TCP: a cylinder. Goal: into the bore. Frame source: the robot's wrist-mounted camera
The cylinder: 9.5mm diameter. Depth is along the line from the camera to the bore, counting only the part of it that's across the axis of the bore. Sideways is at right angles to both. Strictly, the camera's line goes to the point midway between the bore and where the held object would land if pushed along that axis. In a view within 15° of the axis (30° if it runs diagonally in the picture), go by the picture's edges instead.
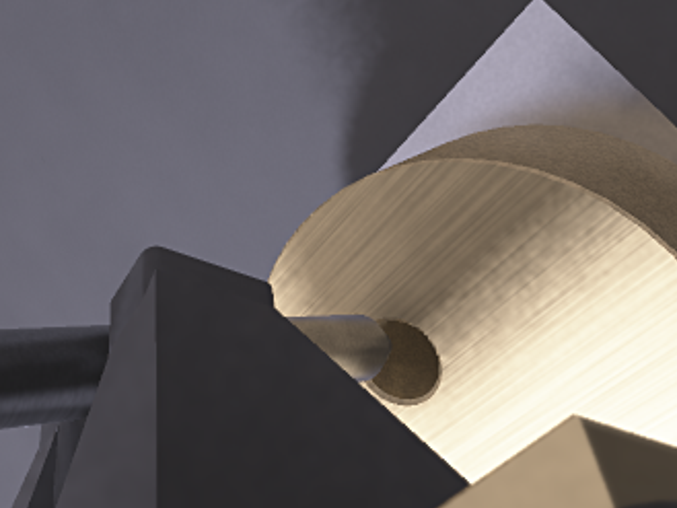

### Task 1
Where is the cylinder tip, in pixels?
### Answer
(380, 345)
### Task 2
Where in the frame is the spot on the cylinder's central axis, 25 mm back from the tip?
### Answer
(266, 355)
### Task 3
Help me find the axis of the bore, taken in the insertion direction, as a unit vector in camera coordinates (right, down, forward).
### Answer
[0.66, -0.33, 0.68]
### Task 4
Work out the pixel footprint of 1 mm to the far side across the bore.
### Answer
5.8
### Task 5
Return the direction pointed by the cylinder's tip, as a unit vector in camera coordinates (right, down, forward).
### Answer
[0.74, -0.04, 0.67]
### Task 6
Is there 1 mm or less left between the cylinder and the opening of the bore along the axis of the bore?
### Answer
Yes
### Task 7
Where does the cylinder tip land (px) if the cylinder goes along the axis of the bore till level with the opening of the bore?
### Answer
(382, 344)
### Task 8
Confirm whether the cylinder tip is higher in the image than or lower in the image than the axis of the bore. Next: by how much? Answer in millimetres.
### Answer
3 mm higher
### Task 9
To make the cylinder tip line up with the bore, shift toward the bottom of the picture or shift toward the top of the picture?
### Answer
Down
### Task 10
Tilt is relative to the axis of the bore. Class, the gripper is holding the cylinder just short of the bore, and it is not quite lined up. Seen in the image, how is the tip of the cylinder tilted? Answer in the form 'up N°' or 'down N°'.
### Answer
down 16°
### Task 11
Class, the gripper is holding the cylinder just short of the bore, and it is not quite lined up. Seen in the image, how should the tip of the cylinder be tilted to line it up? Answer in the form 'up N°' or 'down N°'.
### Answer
up 16°
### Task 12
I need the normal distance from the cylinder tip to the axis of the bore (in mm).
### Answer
3
